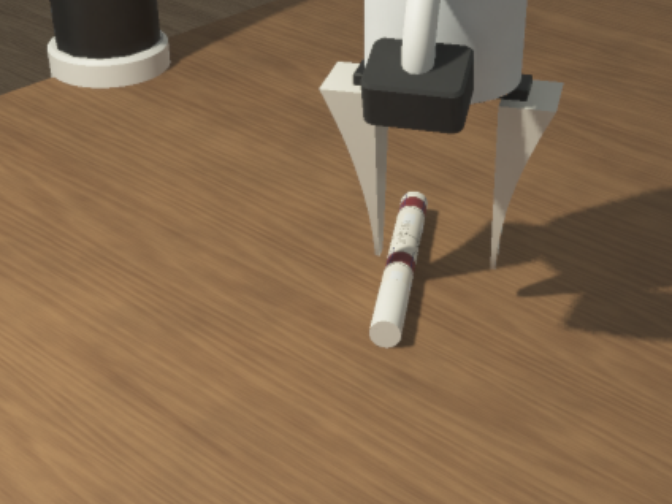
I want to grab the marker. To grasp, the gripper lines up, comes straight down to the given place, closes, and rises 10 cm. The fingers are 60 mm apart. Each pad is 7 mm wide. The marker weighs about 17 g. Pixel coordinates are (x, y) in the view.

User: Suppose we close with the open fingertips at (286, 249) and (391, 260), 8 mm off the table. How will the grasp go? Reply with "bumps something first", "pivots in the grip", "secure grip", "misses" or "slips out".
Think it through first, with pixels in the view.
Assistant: Way in: a finger hits the marker at (394, 248).
Answer: bumps something first
